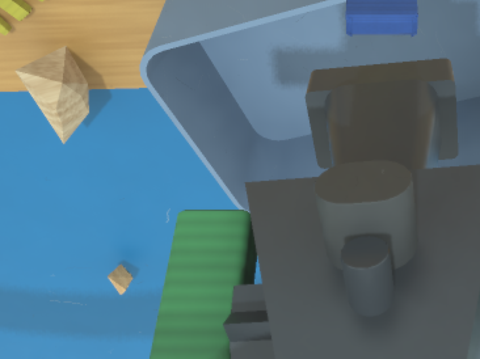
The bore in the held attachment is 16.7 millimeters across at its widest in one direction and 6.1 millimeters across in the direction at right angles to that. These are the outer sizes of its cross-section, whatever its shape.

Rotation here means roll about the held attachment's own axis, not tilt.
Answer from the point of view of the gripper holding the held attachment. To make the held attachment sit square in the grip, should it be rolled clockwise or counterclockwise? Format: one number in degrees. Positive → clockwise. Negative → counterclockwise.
+6.0
